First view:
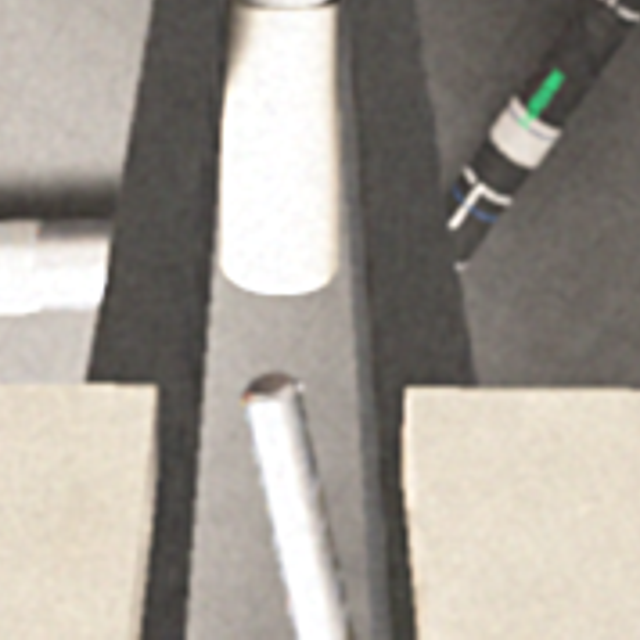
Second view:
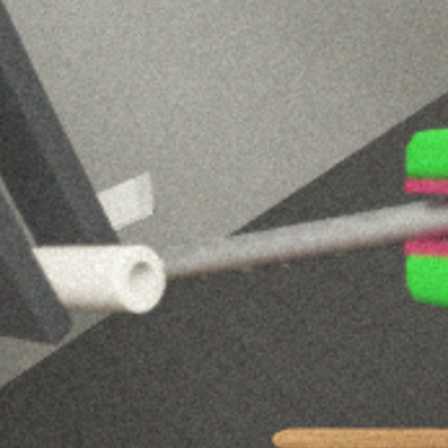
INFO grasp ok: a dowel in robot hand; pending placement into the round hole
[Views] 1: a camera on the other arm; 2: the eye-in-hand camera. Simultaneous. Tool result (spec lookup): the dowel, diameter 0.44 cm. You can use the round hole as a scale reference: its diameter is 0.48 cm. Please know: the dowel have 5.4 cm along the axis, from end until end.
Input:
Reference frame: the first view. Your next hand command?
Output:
Tilt the dowel's back end 13° left, pivoting on its leading end. Shift the dowel 0.7 mm right and 2.7 mm away from the camera. Then slide it straight in.
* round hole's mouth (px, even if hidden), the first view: [280, 269]
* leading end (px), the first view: [269, 384]
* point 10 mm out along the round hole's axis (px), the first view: [278, 398]
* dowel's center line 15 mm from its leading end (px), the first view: [310, 573]
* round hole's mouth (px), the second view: [142, 279]
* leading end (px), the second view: [169, 265]
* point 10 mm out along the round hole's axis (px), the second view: [196, 279]
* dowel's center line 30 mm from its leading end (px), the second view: [383, 228]
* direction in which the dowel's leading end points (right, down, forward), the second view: [-0.92, 0.19, 0.35]
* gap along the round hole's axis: 7.6 mm
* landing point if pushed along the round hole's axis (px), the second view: [129, 266]
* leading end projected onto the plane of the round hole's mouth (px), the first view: [270, 284]

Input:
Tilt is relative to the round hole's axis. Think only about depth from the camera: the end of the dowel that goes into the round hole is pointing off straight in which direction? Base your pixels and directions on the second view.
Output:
Toward the camera

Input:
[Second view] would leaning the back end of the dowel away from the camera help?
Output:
no
